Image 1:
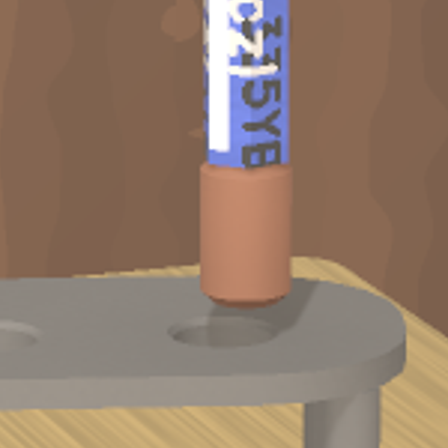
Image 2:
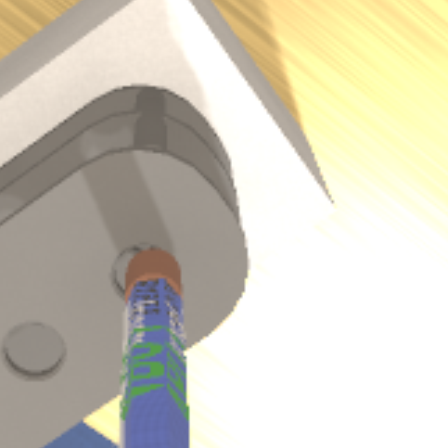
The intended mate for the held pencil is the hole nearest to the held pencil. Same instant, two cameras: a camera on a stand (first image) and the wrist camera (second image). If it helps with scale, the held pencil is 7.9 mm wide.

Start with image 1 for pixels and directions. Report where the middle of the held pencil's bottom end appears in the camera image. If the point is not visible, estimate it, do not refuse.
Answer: (245,299)
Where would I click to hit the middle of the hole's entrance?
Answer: (223,331)
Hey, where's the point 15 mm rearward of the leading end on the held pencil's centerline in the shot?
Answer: (246,131)
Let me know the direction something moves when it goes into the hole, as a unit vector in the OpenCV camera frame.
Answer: [-0.01, 0.96, 0.27]
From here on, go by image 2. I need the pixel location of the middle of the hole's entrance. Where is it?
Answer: (143,275)
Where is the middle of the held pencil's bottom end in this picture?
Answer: (153,272)
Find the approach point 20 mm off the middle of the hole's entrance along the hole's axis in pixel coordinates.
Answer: (143,325)
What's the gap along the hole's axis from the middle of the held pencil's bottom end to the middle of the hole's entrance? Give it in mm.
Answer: 2.8 mm
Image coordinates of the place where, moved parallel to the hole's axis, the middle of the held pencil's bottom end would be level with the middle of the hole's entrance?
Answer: (153,266)
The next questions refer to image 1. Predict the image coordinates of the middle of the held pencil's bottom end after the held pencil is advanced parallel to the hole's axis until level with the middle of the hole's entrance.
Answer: (245,330)
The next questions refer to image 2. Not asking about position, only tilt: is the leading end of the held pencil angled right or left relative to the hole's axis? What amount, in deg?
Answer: 0 degrees
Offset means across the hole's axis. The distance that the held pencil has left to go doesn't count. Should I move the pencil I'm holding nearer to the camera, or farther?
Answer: I should move it farther.
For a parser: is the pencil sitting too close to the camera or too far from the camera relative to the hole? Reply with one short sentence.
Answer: It is too close to the camera.
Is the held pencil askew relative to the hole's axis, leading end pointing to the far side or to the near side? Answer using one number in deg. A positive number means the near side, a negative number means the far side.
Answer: 0
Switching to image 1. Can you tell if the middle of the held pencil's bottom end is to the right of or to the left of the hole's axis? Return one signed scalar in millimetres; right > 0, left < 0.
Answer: +1.9
